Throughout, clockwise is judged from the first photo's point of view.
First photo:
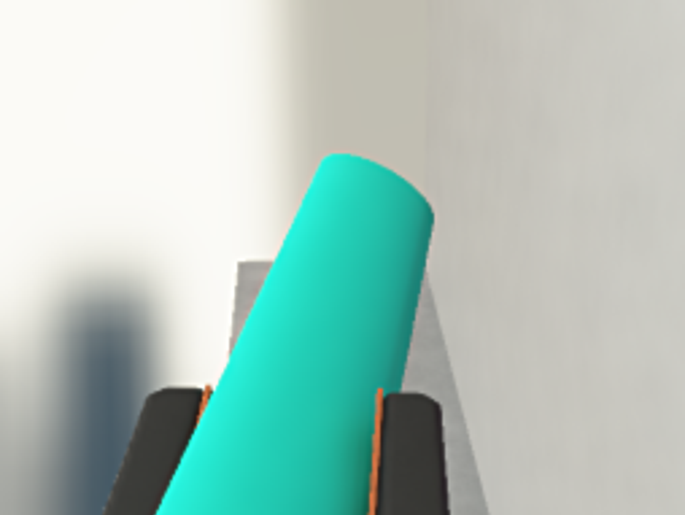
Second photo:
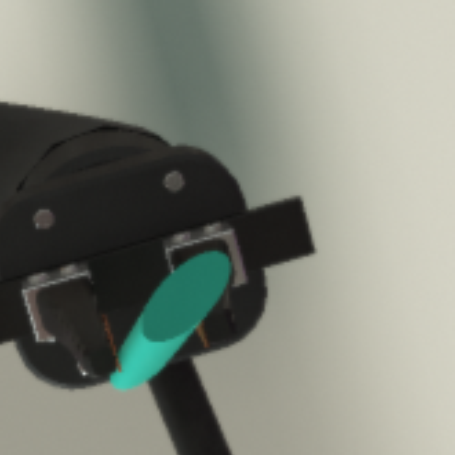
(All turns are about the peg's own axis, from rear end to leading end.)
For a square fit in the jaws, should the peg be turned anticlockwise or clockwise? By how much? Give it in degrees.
30 deg anticlockwise
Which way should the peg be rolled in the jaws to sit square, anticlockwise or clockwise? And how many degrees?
30 deg anticlockwise
